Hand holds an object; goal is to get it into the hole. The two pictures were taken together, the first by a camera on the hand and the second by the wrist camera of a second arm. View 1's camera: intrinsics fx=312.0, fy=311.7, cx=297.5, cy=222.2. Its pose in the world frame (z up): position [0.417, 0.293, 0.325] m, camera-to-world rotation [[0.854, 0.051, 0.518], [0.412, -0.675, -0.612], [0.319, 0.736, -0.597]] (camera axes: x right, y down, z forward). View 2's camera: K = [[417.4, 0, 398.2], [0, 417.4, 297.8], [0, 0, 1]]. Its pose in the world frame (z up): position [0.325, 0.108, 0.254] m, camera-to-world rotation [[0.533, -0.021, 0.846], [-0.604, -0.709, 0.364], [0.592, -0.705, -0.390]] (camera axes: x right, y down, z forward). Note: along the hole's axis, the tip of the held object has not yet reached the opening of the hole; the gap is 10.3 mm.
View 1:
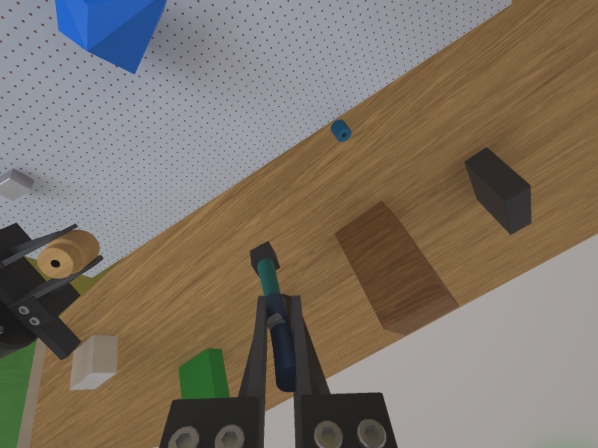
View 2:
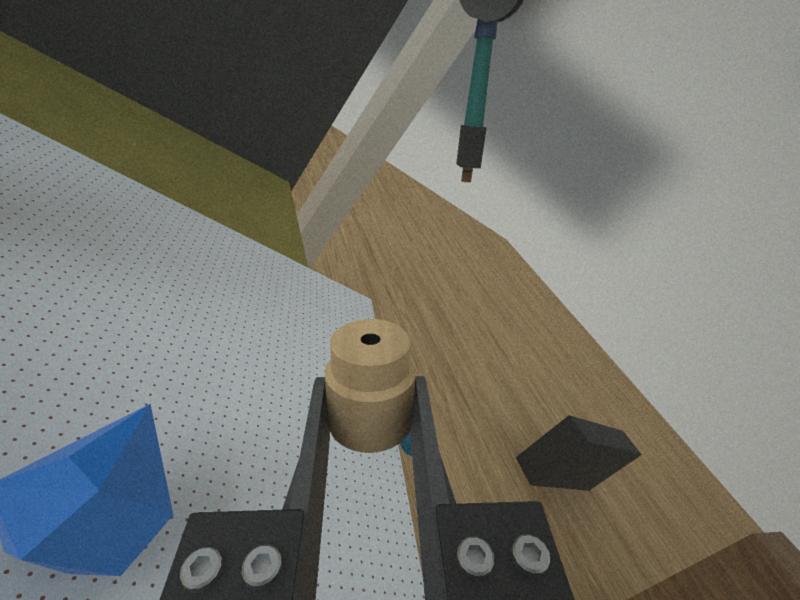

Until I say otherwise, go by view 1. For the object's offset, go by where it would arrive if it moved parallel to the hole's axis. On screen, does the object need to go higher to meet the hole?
No
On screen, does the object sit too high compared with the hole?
Yes
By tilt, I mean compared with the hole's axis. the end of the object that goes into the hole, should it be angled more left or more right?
right
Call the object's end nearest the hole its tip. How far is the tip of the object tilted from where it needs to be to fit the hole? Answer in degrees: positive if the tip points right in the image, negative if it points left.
-5°
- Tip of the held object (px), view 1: (261, 247)
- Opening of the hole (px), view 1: (55, 263)
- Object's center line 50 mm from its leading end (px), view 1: (274, 304)
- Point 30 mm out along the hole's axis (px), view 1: (8, 296)
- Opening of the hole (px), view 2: (370, 339)
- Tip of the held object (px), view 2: (466, 181)
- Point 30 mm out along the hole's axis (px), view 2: (370, 196)
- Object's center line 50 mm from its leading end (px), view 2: (485, 34)
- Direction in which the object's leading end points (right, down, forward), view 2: [-0.07, 0.90, 0.42]
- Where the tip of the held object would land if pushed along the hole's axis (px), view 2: (463, 207)
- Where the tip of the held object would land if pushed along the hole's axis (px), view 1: (261, 240)
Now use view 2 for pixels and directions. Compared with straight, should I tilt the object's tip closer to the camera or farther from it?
Farther from the camera.
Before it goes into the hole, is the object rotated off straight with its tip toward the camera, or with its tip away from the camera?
It's rotated with its tip toward the camera.
